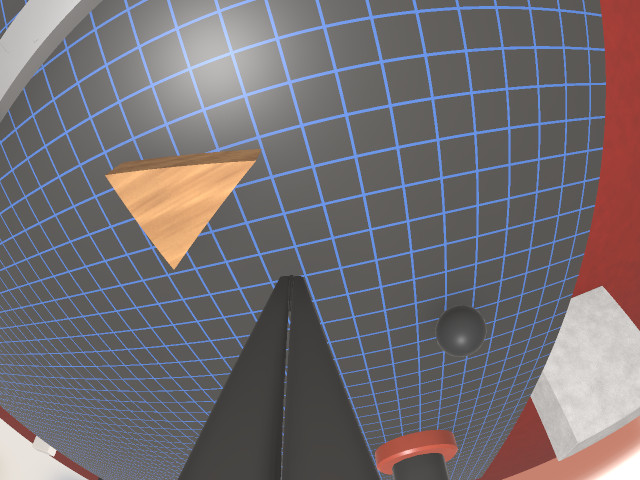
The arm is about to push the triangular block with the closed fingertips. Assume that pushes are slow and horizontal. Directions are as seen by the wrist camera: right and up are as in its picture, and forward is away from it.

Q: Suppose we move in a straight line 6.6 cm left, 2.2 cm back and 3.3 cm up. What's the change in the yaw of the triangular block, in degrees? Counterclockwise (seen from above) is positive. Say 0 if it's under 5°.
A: -54

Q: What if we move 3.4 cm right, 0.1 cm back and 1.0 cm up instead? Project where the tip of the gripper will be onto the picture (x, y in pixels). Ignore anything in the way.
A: (366, 259)
